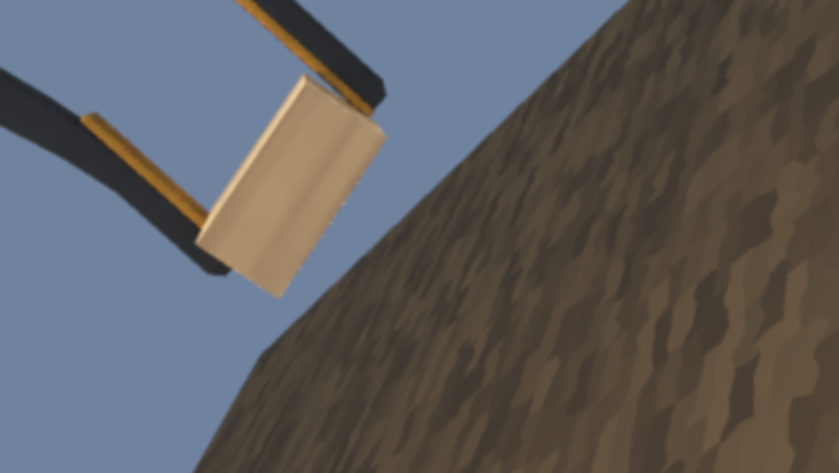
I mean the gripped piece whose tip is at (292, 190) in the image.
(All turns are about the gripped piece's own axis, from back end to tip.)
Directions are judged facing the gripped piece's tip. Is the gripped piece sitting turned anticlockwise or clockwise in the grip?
anticlockwise
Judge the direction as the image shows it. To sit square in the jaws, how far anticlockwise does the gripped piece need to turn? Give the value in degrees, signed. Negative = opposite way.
-8
